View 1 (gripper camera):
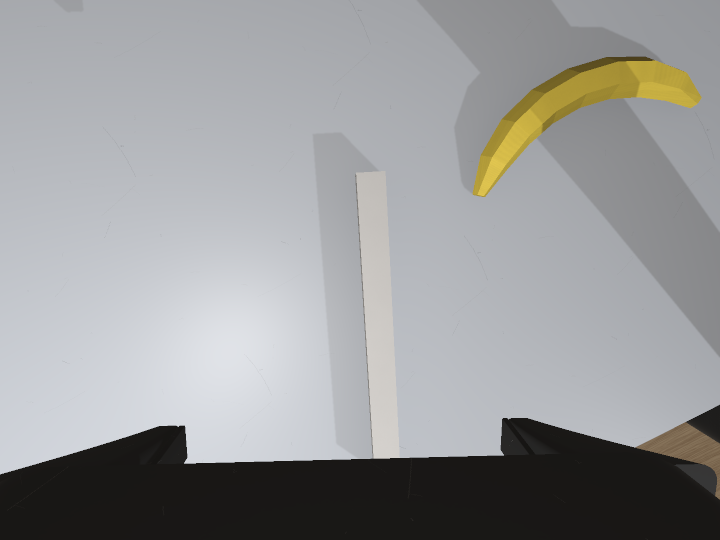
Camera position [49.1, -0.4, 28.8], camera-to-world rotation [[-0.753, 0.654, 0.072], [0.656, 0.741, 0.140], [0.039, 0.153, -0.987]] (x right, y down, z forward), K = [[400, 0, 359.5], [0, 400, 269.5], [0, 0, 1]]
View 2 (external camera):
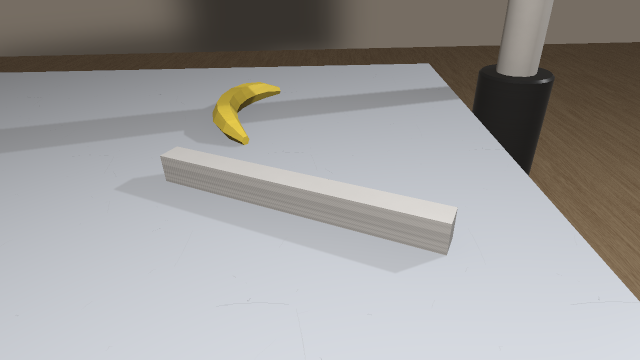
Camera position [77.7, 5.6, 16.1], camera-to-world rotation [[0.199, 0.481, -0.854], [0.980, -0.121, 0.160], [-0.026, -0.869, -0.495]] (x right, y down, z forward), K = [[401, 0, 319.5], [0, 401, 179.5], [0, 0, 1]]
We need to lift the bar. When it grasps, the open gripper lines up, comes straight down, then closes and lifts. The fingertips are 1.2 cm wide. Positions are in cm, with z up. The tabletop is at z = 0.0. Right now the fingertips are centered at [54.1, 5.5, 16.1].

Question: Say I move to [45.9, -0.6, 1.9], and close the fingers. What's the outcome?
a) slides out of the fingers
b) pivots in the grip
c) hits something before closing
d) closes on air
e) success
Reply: e
